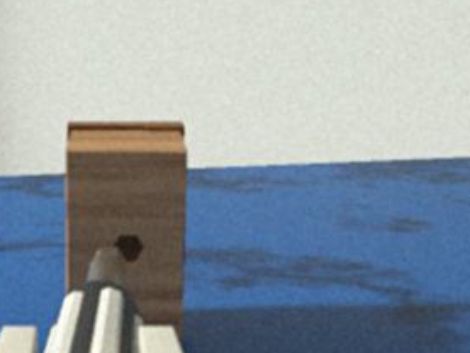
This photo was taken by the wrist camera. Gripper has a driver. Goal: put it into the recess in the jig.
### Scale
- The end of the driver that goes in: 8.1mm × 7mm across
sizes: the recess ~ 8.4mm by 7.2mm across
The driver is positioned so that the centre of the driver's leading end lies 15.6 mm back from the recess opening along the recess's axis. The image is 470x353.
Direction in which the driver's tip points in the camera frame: [0.06, -0.29, 0.95]
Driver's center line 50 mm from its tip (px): (97, 329)
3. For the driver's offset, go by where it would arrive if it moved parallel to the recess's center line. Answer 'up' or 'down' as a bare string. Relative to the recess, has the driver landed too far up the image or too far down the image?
up
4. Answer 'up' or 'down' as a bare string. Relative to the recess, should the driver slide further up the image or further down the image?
down
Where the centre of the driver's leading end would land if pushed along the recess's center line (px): (109, 245)
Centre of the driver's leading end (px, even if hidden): (109, 261)
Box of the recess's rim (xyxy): [112, 234, 144, 263]
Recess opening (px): (128, 249)
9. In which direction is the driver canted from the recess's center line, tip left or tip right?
Right
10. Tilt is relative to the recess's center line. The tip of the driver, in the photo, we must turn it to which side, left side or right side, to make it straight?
left
